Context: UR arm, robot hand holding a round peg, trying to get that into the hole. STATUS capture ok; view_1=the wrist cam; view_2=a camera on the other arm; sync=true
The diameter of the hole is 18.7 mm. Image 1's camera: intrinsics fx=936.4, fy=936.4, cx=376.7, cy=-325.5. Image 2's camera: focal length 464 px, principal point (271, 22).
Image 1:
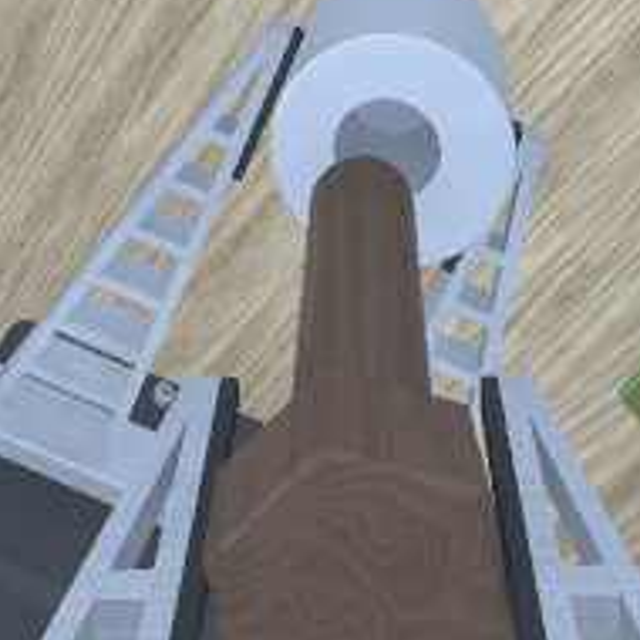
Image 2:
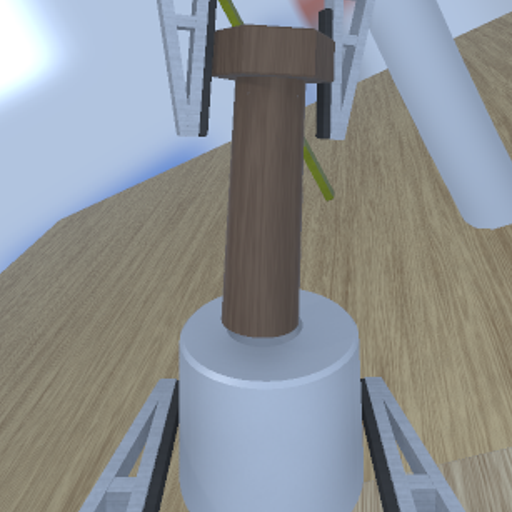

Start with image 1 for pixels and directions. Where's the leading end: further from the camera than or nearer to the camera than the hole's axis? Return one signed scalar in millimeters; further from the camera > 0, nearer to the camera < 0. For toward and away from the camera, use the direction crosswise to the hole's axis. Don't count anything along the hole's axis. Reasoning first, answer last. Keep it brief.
Image 1: leading end at (361, 207), hole at (386, 150)
Image 2: leading end at (260, 319), hole at (264, 324)
Let g be the gap along the axis, d the offset away from image 1's camera, and s the offset to the right in image 1
s ≈ -3.0 mm
In image 1 it looks 9.1 mm out along the axis: 0.52 g + 0.85 d + 0.01 s = 9.1
In image 2 it looks 1.0 mm out along the axis: 0.89 g - 0.44 d + 0.11 s = 1.0
Solving: g = 5.2 mm, d = 7.5 mm
Answer: 7.5
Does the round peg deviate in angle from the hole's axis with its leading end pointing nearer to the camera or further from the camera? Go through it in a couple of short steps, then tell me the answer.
If it were straight, the round peg would be seen about 35° from end-on
It's seen about 31° from end-on
Its tail end leans 35 - 31 = 4° nearer to the camera, so its leading end points further from the camera
Answer: further
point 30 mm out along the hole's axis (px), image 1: (373, 273)
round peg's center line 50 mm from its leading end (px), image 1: (361, 465)
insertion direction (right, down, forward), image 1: [0.07, -0.08, 0.99]
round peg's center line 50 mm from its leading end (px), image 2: (269, 98)
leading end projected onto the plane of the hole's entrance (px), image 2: (260, 343)
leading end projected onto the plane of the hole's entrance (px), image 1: (364, 187)
